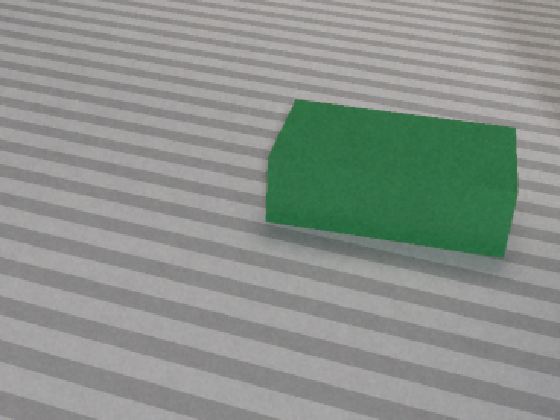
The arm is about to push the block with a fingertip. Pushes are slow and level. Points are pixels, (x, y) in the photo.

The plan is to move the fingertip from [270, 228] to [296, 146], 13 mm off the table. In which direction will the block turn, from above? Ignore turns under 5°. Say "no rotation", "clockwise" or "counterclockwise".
clockwise
